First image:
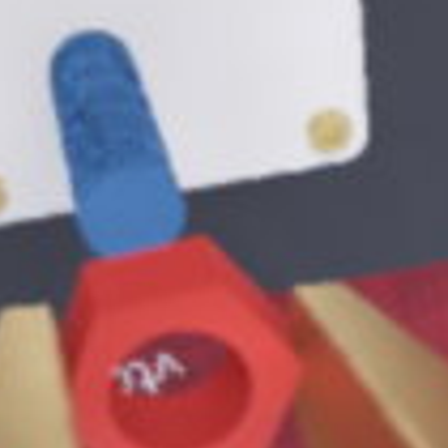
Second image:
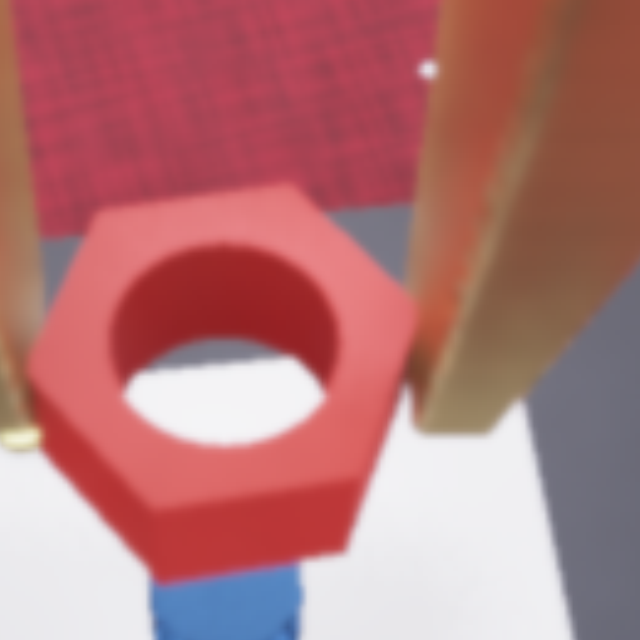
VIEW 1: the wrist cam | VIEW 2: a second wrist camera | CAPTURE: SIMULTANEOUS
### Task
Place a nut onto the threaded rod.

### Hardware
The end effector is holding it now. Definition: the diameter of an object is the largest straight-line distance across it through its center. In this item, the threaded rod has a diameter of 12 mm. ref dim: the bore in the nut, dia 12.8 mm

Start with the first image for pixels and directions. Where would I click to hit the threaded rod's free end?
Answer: (132, 216)
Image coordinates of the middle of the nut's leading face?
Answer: (163, 338)
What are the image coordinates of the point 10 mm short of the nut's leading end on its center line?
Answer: (180, 393)
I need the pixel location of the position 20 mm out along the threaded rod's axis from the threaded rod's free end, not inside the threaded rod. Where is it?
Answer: (157, 305)
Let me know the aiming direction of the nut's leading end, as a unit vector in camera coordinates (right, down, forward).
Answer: [-0.06, -0.50, 0.87]
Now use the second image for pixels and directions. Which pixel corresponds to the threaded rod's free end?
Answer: (226, 580)
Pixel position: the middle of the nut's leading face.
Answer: (224, 429)
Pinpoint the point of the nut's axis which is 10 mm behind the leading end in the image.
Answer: (224, 341)
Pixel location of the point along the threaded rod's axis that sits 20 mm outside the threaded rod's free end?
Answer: (226, 457)
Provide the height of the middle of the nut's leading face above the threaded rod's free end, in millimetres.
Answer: 25 mm
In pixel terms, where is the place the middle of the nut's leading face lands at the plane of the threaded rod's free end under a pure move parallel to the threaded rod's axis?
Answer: (224, 590)
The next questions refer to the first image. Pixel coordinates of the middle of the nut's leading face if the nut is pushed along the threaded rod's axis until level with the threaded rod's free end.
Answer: (131, 223)
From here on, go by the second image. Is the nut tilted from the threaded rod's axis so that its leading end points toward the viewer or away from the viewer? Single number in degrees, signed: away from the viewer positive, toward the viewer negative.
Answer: -1
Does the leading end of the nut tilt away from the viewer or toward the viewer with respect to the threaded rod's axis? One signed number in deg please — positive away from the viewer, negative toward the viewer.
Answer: -1
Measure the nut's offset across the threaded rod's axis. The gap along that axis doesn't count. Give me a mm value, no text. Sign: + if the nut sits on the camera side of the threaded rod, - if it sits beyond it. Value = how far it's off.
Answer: 1
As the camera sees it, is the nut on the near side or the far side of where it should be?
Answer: the near side
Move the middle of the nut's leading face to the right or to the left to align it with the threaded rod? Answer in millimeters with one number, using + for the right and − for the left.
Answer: 0
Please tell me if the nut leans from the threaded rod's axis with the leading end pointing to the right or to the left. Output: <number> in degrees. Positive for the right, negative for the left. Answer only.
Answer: 0
